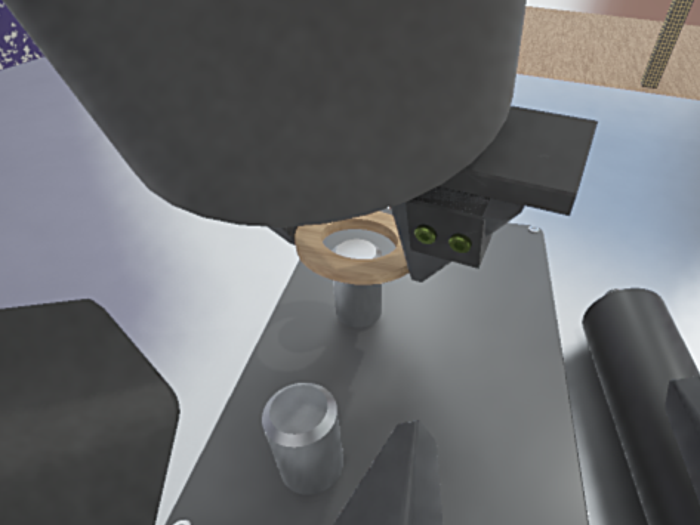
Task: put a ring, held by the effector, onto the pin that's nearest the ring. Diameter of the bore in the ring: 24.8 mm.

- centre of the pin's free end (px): (356, 250)
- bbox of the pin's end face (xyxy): [336, 239, 376, 263]
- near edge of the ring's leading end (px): (361, 285)
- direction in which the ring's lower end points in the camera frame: [-0.13, 0.77, 0.63]
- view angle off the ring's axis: 58 degrees
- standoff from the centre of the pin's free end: 2.6 mm
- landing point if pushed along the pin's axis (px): (359, 254)
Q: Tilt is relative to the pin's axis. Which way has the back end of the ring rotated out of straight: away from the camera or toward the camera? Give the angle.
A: Away from the camera, 5°
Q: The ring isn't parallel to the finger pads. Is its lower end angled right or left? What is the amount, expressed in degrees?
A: Can't tell exactly from this view: probably between 17 degrees left and 13 degrees right. I'd look again from closer, or from another side.
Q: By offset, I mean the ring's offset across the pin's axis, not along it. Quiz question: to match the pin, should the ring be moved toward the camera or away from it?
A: Away from it
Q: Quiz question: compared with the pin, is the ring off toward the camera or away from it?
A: Toward it
